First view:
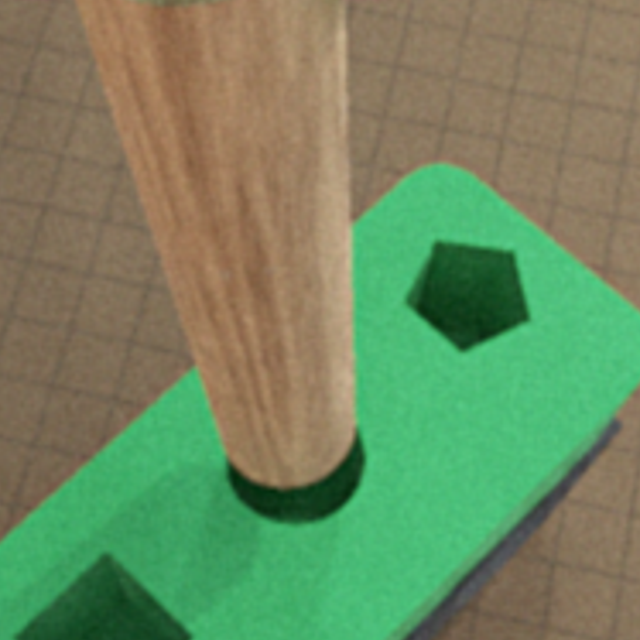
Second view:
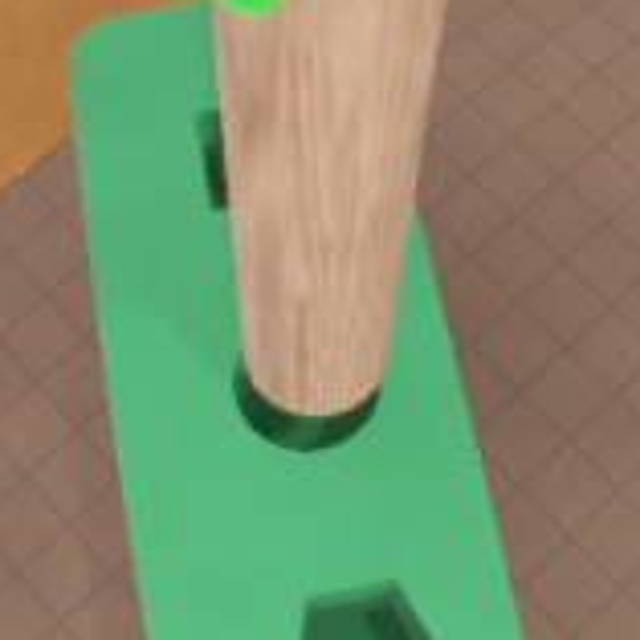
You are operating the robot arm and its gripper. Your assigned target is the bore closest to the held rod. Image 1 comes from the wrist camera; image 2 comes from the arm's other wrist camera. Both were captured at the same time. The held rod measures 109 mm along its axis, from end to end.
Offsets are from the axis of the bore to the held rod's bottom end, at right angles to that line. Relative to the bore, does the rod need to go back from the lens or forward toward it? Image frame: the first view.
Forward toward the lens, 1.2 mm.
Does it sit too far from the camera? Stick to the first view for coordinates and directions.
Yes.
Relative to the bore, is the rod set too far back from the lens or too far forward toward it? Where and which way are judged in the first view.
Too far back from the lens, 1.2 mm.
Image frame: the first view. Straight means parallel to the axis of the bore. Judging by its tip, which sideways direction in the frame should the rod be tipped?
Left
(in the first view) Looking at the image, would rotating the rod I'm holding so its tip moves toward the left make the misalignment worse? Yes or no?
No
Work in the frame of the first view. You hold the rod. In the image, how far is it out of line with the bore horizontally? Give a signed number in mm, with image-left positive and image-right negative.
+2.0 mm
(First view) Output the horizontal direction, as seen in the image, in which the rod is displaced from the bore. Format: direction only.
left
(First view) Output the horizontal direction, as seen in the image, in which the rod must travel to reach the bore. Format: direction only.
right
